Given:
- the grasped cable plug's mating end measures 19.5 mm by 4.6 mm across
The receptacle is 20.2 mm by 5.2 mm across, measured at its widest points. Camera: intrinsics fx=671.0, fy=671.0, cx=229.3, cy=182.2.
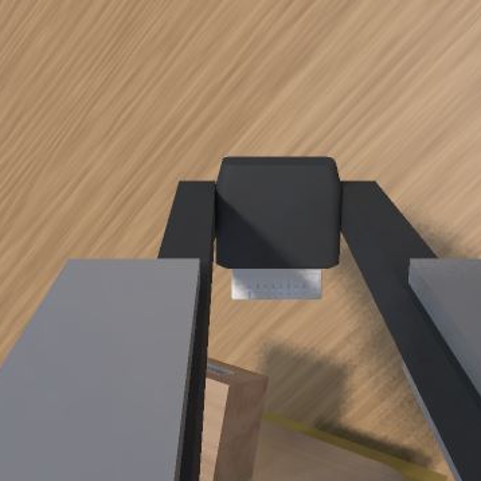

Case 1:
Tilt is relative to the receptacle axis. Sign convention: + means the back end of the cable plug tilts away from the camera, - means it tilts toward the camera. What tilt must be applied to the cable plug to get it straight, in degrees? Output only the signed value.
+18

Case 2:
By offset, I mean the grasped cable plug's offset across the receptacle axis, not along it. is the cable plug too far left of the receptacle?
no

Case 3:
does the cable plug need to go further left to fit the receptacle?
yes

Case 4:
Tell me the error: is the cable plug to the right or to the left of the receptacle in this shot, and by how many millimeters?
To the right, 16.2 millimeters

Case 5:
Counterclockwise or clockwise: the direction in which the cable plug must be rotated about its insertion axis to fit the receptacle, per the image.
clockwise

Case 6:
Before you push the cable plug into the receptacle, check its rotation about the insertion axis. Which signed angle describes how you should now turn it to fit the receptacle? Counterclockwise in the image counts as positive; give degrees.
-35°

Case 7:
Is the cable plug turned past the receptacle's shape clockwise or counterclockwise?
counterclockwise

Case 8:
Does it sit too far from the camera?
No.

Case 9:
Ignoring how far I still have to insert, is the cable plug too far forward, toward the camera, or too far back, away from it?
It's too far forward.

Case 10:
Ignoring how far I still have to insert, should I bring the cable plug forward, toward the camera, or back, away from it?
I should bring it back.

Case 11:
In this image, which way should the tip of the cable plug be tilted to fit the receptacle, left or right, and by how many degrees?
Left, 9 degrees

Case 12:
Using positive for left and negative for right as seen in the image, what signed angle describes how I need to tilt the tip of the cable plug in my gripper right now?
9°
